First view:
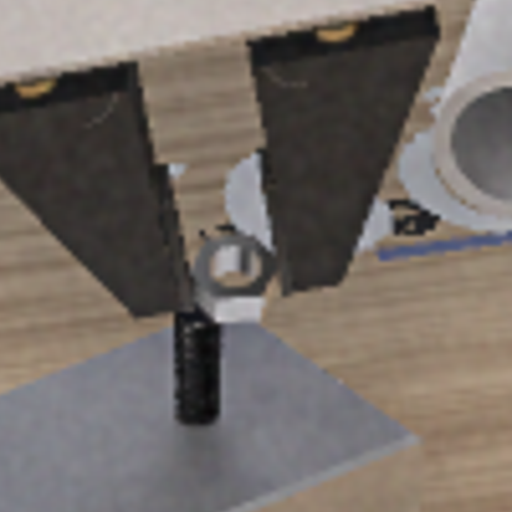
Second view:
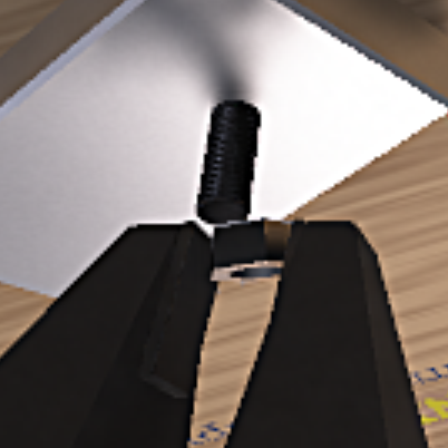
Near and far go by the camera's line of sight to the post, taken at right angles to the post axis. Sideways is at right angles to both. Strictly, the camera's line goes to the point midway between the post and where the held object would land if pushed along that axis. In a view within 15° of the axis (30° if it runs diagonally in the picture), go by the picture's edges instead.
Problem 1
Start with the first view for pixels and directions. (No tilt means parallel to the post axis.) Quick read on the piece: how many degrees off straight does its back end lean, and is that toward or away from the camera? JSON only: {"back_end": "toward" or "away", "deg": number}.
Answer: {"back_end": "toward", "deg": 20}
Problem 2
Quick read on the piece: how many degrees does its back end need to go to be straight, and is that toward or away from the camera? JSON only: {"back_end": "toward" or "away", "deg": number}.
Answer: {"back_end": "away", "deg": 20}
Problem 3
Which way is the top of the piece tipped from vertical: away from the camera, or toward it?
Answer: toward
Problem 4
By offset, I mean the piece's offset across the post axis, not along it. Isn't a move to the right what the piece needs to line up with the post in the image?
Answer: No
